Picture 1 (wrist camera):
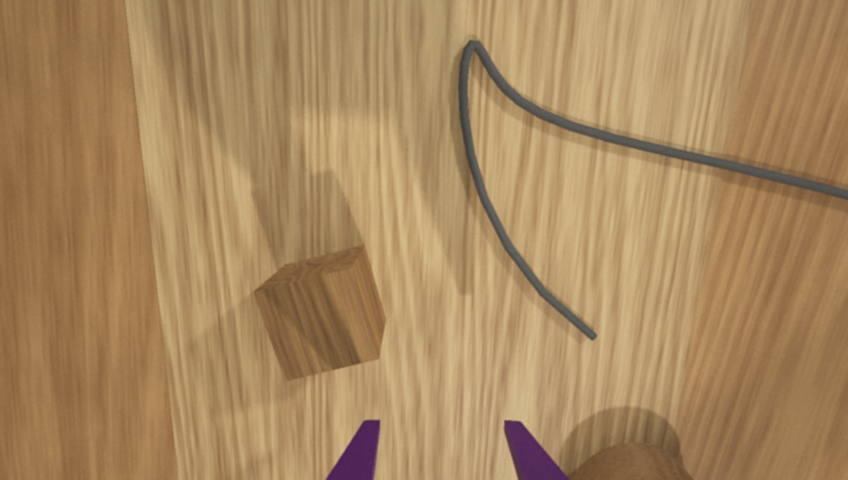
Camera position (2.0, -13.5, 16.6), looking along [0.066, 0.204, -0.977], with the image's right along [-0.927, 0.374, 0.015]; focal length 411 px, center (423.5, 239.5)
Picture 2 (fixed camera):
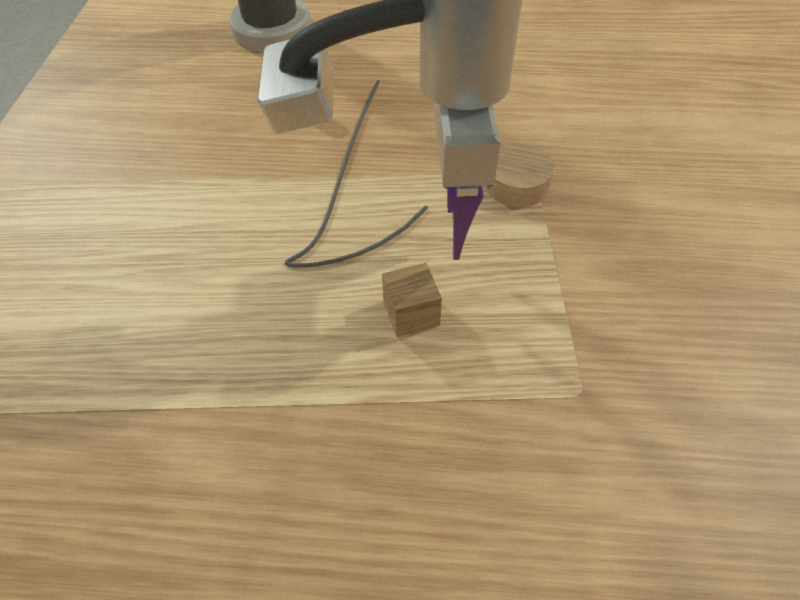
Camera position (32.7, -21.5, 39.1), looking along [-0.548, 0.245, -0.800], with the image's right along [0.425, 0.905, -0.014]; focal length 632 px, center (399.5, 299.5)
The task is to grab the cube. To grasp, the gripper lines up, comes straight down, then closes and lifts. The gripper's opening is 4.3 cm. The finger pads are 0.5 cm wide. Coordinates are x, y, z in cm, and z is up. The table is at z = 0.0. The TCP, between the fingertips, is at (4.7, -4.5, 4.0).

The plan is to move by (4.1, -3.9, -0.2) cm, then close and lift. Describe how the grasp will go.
The fingers miss it, and close on air.

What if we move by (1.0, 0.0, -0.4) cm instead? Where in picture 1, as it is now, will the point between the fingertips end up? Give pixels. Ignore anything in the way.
(415, 427)
